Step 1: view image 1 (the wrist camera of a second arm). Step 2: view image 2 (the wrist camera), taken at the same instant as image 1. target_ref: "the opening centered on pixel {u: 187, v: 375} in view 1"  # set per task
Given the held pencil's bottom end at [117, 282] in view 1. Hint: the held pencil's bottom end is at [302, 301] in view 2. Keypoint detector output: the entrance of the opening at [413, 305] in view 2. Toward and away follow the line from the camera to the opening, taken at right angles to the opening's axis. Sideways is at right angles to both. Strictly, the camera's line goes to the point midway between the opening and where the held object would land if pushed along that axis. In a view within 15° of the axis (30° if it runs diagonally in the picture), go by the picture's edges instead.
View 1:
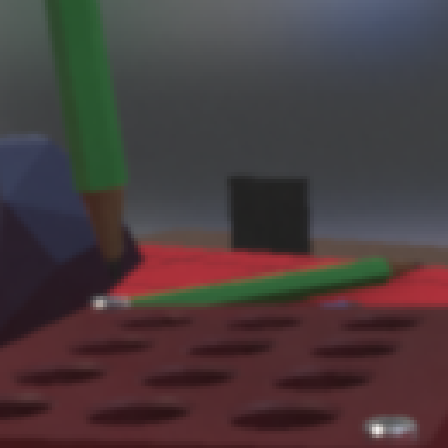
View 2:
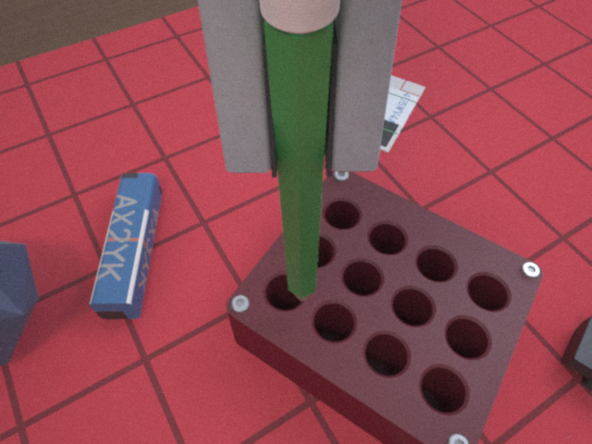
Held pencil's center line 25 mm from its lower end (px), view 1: [96, 154]
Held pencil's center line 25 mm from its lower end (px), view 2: [302, 276]
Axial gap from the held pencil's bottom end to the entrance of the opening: 9.3 mm
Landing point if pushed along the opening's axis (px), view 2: [301, 310]
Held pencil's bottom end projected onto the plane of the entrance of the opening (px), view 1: [119, 330]

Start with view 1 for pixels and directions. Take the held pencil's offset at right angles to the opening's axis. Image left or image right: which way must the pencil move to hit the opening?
Image right

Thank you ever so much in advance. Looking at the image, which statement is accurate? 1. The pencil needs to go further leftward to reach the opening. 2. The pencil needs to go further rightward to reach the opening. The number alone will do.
2

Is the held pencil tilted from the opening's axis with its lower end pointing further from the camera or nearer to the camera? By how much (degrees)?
Nearer, 1°

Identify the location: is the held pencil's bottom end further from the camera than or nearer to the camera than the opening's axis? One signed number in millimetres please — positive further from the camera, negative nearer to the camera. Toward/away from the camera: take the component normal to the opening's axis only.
42.2

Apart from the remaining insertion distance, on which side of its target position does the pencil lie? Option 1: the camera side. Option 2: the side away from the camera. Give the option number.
2
